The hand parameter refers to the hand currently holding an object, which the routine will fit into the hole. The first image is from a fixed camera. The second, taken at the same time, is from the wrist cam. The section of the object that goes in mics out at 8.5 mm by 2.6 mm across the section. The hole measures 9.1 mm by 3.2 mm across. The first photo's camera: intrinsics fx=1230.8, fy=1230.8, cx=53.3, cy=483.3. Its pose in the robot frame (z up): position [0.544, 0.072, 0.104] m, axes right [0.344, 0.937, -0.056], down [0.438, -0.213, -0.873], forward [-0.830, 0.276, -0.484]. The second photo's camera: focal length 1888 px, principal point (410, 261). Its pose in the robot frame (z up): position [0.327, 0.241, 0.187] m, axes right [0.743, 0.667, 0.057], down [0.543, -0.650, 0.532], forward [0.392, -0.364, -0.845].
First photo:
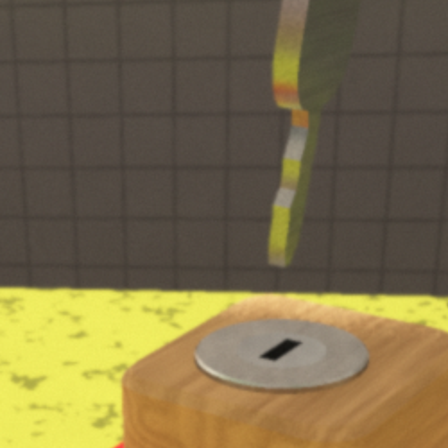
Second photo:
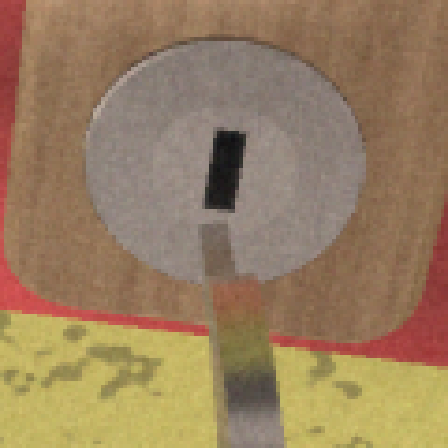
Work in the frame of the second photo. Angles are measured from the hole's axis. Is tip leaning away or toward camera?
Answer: away
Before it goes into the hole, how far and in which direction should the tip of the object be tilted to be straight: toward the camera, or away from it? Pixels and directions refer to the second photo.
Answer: 5° toward the camera
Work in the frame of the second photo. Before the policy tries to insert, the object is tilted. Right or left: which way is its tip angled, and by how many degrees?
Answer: Left, 6 degrees
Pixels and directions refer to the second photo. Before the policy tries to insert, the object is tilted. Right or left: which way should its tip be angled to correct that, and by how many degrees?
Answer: Right, 6 degrees
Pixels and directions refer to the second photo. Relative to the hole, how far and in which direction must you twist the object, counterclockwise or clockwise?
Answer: Twist it 12° clockwise.
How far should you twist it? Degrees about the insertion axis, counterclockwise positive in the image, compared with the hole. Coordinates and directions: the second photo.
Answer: -12
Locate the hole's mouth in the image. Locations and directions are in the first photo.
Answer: (280, 350)
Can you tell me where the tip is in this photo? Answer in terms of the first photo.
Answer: (279, 263)
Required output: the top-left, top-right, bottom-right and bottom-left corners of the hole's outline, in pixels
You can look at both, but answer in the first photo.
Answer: (257, 357), (286, 338), (303, 342), (275, 361)
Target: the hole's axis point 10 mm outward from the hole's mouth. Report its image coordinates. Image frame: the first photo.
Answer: (283, 291)
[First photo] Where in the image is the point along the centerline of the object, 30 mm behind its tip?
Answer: (313, 64)
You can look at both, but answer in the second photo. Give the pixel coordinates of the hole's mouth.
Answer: (224, 170)
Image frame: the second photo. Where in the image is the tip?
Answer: (213, 250)
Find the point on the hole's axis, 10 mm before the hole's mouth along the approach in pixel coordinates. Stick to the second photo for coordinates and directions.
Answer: (222, 222)
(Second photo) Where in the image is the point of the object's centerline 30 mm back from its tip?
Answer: (241, 422)
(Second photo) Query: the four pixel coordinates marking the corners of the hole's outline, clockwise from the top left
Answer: (215, 127), (247, 132), (234, 212), (202, 207)
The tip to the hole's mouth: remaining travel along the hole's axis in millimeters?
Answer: 14.6 mm
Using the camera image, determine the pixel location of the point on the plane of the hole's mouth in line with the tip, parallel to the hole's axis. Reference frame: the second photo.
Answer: (217, 172)
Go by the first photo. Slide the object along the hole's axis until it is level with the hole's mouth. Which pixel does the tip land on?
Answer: (276, 349)
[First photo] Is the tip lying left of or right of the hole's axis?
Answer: Left
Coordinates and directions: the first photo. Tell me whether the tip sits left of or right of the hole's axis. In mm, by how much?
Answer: Left, 0.7 mm
